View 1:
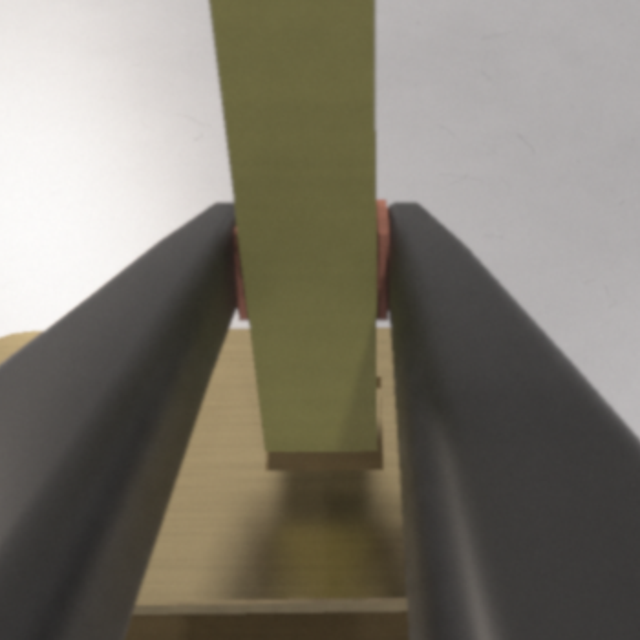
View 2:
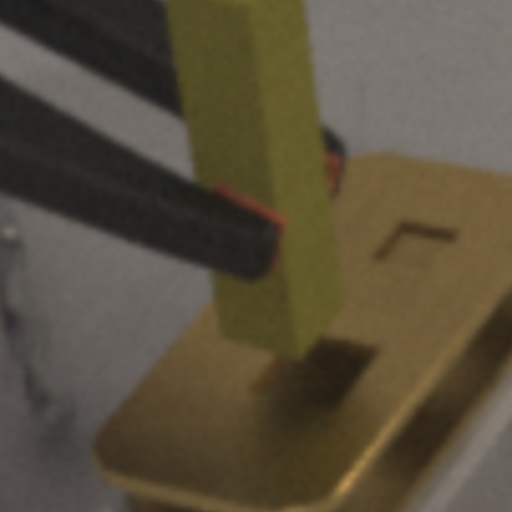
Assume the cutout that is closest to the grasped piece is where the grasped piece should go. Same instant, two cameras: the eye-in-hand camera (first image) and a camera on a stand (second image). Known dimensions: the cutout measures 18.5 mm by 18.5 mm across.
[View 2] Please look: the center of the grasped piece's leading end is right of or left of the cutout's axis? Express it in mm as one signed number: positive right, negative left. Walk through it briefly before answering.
Tip at (282, 322), cutout at (315, 369)
Gap along the axis ≈ 9.6 mm
Pushed straight in, it lands at (292, 364)
Its miss has a component of 20.8 px left
Scale that way ≈ 5.55 px/mm
Offset = 20.8 / 5.55 = 3.7 mm
=> -3.7
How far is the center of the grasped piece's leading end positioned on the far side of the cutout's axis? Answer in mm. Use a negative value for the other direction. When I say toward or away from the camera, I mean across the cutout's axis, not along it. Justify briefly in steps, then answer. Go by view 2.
View 2: tip at (282, 322), cutout at (315, 369)
View 1: tip at (323, 408), cutout at (325, 421)
Let g be the gap along the axis, d the offset away from view 2's camera, and s the offset to the right in view 2
s ≈ -3.7 mm
In view 2 it looks 9.4 mm out along the axis: 0.8 g + 0.6 d = 9.4
In view 1 it looks 1.9 mm out along the axis: 0.6 g - 0.45 d + 0.66 s = 1.9
Solving: g = 9.5 mm, d = 3.0 mm
=> 3.0
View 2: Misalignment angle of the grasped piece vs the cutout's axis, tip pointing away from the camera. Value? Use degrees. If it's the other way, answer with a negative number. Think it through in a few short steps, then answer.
If it were straight, the grasped piece would be seen about 54° from end-on
It's seen about 52° from end-on
Its rear end leans 54 - 52 = 2° towards the camera, so its tip points away from the camera
=> 2
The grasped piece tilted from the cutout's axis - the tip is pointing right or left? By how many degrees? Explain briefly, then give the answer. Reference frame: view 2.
Tip at (282, 322)
50 mm back along its center line: (248, 89)
If it were straight, that would be at (228, 87)
The difference has a component of 18.9 px right
At about 5.97 px/mm, that's 18.9 / 5.97 = 3.2 mm
Its rear end leans asin(3.2 / 50) = 4° that way, so its tip points left
=> 4° left
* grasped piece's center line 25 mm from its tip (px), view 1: (315, 283)
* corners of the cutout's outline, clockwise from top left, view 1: (272, 377), (381, 376), (384, 469), (264, 470)
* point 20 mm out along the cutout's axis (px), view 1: (321, 339)
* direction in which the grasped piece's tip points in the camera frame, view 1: [0.01, 0.79, 0.61]
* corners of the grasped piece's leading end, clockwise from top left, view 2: (267, 285), (344, 307), (299, 360), (220, 338)
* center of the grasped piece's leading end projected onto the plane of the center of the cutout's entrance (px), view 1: (325, 445)
